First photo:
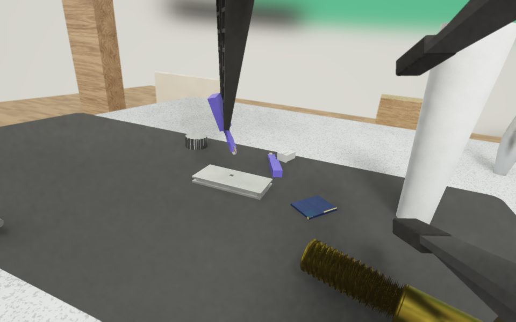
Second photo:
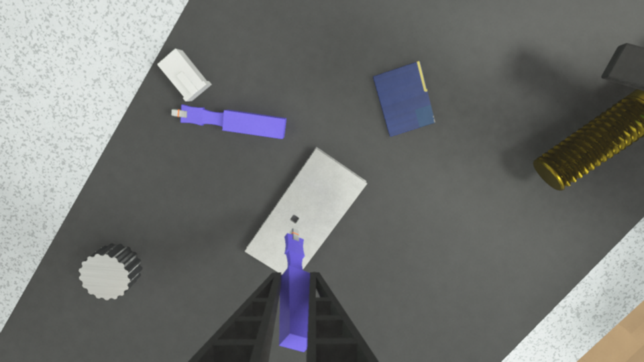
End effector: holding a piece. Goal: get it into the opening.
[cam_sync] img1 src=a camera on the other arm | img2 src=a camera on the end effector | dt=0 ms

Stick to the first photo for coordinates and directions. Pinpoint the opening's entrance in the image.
(231, 175)
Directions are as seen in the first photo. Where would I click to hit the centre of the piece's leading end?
(235, 153)
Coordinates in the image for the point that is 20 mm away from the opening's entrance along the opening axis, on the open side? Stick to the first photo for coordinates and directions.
(232, 156)
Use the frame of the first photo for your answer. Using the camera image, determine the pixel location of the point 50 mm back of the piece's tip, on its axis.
(216, 104)
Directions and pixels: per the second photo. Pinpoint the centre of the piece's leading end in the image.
(293, 231)
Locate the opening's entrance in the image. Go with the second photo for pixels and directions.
(294, 219)
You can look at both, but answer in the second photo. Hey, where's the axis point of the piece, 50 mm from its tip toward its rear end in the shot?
(296, 324)
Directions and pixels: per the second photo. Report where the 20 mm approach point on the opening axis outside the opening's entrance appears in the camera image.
(291, 233)
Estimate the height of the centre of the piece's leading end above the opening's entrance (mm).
23.2 mm
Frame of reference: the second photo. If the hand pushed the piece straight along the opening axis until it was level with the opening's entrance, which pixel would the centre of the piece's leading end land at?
(297, 214)
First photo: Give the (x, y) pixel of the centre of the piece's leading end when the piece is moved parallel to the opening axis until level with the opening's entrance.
(234, 175)
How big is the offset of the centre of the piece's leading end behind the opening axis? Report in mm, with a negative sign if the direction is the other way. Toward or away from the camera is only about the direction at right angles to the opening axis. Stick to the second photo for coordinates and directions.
-2.7
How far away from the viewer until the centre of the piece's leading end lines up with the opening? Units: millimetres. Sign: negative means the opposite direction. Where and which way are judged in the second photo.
2.7
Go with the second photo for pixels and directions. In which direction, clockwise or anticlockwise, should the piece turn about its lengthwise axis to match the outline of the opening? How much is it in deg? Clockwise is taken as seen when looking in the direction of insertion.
Unclear from this view: probably between 20° clockwise and 18° anticlockwise. A closer look or another angle would help.
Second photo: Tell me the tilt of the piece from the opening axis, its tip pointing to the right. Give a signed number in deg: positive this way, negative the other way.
-10
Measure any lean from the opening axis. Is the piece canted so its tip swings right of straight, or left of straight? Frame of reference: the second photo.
Left
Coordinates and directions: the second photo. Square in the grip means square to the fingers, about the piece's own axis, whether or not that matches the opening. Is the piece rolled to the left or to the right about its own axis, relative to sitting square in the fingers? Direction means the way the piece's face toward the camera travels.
Right
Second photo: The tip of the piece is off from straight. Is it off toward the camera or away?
toward
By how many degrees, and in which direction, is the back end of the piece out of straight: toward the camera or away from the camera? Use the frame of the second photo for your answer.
19°, away from the camera
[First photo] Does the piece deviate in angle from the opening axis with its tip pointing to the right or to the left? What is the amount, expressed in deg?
Right, 20°
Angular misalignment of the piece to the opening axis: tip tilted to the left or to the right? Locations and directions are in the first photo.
Right
